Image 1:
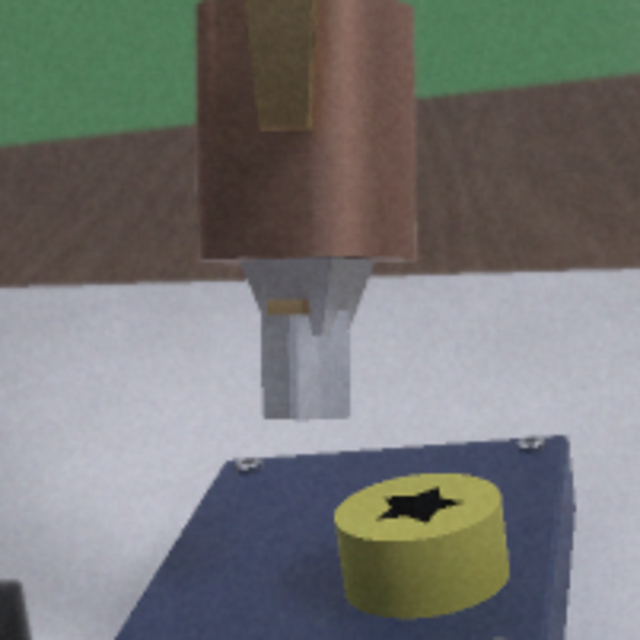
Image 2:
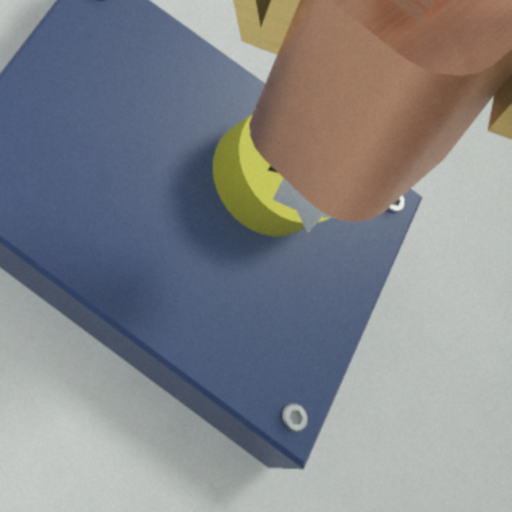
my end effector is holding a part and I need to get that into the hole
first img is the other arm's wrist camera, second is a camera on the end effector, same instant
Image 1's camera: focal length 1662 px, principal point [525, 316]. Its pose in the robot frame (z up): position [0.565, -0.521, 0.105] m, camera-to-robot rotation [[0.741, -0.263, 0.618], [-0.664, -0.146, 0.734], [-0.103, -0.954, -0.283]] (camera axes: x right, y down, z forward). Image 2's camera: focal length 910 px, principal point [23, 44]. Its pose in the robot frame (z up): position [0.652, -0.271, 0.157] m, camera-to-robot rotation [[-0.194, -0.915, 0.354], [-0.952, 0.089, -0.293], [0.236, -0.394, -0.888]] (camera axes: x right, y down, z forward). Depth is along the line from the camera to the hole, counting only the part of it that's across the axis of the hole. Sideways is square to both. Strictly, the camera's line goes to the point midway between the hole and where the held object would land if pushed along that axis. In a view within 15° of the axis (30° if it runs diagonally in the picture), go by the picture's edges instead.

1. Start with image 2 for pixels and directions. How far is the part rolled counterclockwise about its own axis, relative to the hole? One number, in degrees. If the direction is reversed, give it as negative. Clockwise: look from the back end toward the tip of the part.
-20
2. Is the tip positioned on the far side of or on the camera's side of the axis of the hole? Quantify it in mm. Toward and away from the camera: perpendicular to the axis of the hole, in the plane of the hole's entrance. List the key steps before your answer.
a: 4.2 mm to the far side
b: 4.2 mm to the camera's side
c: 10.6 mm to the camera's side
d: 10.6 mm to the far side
Image 2: tip at [310, 199], hole at [297, 160]
Image 1: tip at [309, 418], hole at [417, 505]
Let g be the gap along the axis, d the offset away from image 2's camera, and s the offset downward in image 2
s ≈ 6.3 mm
In image 2 it looks -1.4 mm out along the axis: 0.57 g + 0.82 d - 0.03 s = -1.4
In image 1 it looks 12.7 mm out along the axis: 0.92 g - 0.24 d - 0.3 s = 12.7
Solving: g = 13.1 mm, d = -10.6 mm
Answer: c
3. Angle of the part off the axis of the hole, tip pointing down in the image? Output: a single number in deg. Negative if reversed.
17
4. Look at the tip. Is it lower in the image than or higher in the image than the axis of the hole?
Lower
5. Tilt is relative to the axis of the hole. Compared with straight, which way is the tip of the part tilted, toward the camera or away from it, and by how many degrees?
Away from the camera, 5°
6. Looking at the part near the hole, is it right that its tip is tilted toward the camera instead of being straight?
No
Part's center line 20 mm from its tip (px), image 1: [308, 259]
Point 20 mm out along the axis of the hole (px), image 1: [398, 357]
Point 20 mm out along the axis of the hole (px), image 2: [364, 123]
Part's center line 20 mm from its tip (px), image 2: [351, 129]
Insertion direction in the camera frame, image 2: [-0.24, 0.39, 0.89]
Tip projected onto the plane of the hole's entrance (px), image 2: [269, 218]
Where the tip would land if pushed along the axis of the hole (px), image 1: [323, 513]
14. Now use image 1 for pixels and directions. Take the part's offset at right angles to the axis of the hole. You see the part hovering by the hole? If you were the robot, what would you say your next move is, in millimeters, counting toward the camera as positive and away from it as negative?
+2.1 mm
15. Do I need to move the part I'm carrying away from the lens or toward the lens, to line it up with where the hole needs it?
I need to move it toward the lens.
